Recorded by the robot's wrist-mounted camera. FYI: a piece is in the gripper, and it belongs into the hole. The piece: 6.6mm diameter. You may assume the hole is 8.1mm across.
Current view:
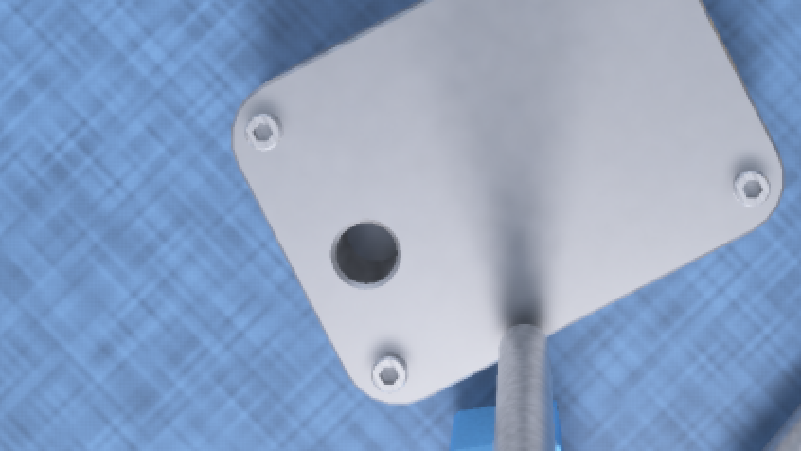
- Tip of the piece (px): [524, 349]
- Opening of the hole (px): [365, 254]
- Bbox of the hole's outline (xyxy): [335, 223, 396, 285]
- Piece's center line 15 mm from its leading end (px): [524, 394]
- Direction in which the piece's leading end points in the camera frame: [0.00, -0.02, 1.00]
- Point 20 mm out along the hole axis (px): [343, 302]
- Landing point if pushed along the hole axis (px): [524, 342]
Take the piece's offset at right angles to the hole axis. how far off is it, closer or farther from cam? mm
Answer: farther, 7 mm
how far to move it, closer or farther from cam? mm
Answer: closer, 7 mm
